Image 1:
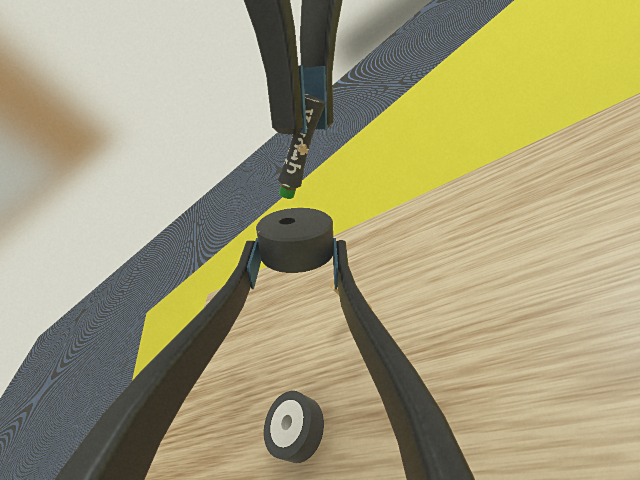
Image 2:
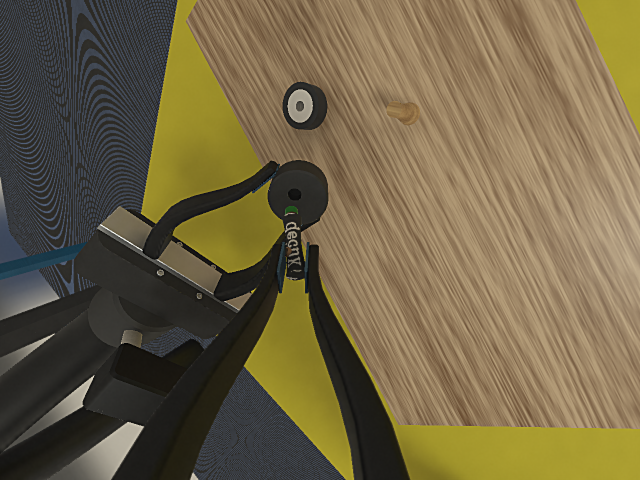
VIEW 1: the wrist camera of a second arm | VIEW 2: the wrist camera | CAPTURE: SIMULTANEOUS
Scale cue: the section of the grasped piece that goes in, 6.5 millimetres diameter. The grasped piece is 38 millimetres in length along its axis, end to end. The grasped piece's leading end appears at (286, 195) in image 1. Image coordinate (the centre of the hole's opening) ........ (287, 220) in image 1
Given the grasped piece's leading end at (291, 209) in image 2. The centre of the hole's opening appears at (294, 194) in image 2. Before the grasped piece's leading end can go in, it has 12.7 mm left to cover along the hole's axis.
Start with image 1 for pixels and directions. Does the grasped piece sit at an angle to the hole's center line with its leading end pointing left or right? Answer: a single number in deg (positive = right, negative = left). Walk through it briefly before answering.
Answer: Leading end at (286, 195)
30 mm back along its center line: (306, 122)
If it were straight, that would be at (278, 117)
The difference has a component of 26.6 px right
At about 2.75 px/mm, that's 26.6 / 2.75 = 9.7 mm
Its rear end leans asin(9.7 / 30) = 19° that way, so its leading end points left
Answer: -19

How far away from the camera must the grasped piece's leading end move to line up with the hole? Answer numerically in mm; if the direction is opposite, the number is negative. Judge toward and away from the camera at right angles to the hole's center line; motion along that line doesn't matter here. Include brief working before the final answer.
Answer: Image 1: leading end at (286, 195), hole at (287, 220)
Image 2: leading end at (291, 209), hole at (294, 194)
Let g be the gap along the axis, d the offset away from image 1's camera, and s the offset to the right in image 1
s ≈ 0.8 mm
In image 1 it looks 10.7 mm out along the axis: 0.92 g + 0.4 d = 10.7
In image 2 it looks 7.9 mm out along the axis: 0.45 g - 0.78 d + 0.43 s = 7.9
Solving: g = 12.7 mm, d = -2.4 mm
Answer: 2.4

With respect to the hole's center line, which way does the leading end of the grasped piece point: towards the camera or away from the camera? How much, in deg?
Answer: Away, 10 degrees
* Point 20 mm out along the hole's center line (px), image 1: (282, 176)
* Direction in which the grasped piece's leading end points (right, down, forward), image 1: [-0.30, 0.78, 0.55]
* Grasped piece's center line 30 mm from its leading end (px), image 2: (295, 259)
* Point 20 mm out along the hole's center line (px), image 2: (291, 213)
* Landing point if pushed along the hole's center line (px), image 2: (293, 198)
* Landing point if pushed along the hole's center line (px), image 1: (289, 222)

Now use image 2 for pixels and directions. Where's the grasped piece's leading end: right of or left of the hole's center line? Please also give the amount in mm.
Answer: Left, 0.4 mm
